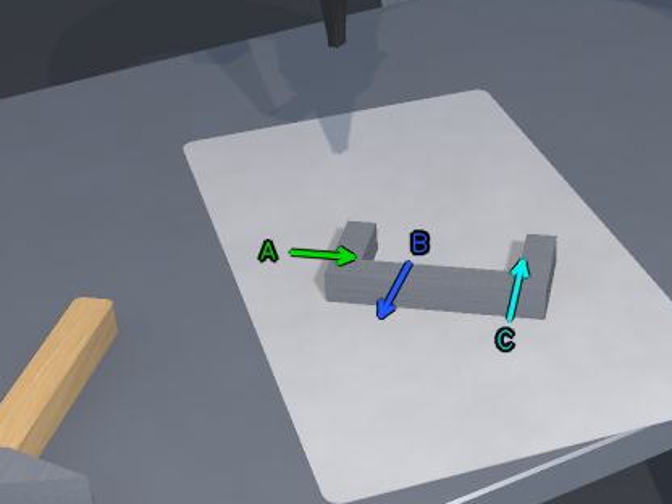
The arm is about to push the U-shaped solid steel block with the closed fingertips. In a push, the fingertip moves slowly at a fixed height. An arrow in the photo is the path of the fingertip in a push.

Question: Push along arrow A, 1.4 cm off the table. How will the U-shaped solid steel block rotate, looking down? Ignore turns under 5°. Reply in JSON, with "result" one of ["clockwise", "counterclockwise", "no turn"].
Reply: {"result": "no turn"}
